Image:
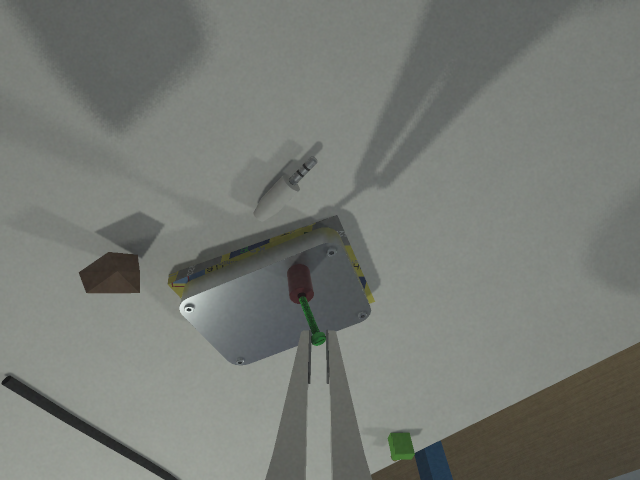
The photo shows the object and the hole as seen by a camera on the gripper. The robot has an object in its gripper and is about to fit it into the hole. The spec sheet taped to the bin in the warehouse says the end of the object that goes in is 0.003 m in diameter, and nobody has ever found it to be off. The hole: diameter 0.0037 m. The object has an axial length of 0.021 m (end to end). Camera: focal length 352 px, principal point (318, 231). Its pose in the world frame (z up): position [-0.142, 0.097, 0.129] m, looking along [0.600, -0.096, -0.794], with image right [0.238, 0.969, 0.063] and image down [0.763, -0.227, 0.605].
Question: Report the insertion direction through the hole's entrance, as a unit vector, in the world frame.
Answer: [0.01, -0.09, -1.00]
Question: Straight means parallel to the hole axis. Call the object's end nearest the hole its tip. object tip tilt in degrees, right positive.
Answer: -11
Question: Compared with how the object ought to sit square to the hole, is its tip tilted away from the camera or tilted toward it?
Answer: Toward it
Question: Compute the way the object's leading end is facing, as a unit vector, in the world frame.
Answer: [-0.10, -0.25, -0.96]
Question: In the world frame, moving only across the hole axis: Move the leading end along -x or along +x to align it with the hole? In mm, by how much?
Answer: +x, 0.6 mm
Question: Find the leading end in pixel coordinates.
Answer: (302, 298)
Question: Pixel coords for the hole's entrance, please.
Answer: (301, 296)
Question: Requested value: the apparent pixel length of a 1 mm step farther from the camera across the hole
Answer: 1.7
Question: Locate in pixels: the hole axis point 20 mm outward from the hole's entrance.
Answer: (307, 335)
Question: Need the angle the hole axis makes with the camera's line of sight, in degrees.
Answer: 46°
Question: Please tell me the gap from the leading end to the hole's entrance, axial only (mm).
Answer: 2.1 mm
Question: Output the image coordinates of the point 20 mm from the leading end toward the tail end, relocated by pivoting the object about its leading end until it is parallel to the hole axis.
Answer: (308, 338)
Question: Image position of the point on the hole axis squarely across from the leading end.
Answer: (302, 299)
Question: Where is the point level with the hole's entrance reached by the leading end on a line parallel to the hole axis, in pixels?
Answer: (301, 294)
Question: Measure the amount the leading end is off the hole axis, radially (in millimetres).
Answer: 0.7 mm
